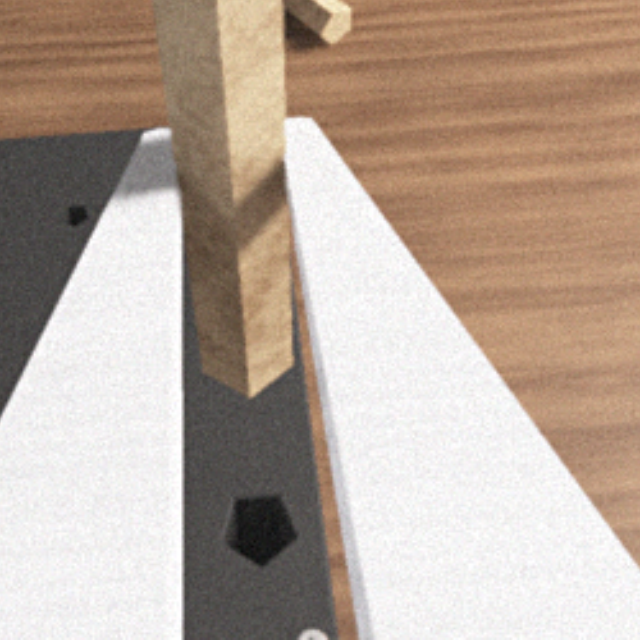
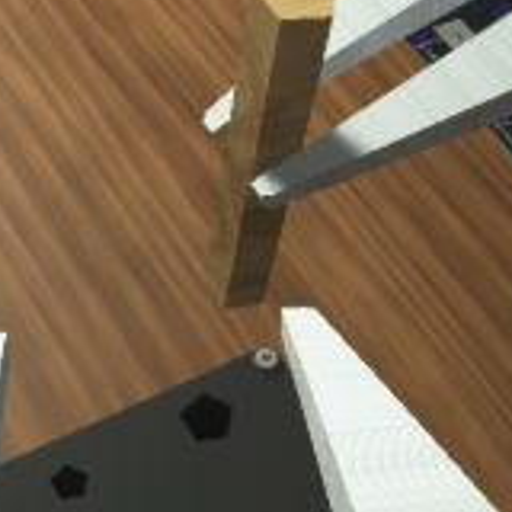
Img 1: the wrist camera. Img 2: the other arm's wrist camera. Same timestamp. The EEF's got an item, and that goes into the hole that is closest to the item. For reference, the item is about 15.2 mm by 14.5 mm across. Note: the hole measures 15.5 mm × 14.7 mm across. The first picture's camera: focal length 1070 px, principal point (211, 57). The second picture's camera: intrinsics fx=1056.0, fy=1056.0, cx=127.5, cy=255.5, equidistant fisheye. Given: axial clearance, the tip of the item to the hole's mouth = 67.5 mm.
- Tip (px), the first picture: (246, 355)
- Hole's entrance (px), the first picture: (258, 527)
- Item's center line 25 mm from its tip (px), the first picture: (239, 267)
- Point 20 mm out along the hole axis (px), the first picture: (255, 484)
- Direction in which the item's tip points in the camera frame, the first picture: [0.07, 0.73, 0.68]
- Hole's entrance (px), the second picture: (208, 418)
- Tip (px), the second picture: (236, 284)
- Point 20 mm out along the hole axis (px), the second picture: (215, 384)
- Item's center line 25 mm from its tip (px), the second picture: (250, 218)
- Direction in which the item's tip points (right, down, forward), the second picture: [-0.04, 0.59, 0.81]
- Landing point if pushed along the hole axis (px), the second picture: (208, 418)
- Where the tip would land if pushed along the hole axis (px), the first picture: (258, 527)

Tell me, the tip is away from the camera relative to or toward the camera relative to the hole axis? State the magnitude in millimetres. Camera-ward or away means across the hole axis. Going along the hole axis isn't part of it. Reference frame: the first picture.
Toward, 0.1 mm

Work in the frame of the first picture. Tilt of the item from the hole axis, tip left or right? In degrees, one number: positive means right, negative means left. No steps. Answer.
0

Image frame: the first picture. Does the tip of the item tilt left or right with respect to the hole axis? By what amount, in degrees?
0°

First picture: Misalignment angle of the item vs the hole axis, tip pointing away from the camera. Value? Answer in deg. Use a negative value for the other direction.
0
